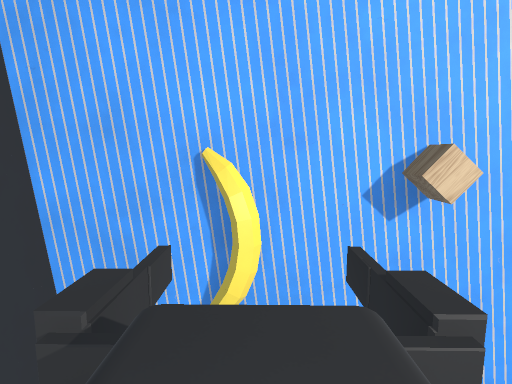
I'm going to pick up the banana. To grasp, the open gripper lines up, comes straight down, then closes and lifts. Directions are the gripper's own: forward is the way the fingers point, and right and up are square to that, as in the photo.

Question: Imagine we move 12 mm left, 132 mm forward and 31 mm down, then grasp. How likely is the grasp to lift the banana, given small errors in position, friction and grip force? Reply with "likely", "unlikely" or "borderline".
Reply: borderline

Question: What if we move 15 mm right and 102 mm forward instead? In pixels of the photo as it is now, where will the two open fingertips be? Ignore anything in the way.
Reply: (222, 220) and (329, 220)

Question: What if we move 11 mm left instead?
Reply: (150, 262) and (325, 263)

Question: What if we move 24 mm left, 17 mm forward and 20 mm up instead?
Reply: (137, 218) and (297, 219)

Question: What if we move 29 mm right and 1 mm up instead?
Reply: (225, 261) and (400, 262)
